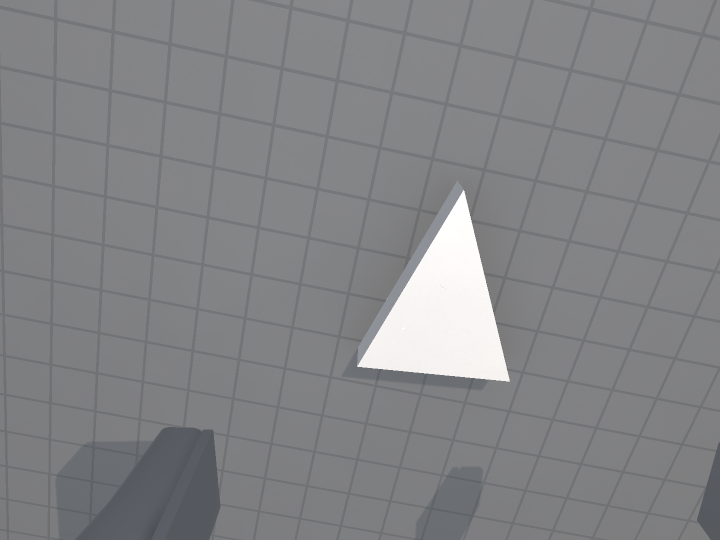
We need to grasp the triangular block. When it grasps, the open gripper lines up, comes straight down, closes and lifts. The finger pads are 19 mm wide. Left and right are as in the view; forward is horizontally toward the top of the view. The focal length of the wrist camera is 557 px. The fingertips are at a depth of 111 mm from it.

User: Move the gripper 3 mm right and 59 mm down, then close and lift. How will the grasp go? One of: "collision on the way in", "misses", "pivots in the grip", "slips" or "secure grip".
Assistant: misses
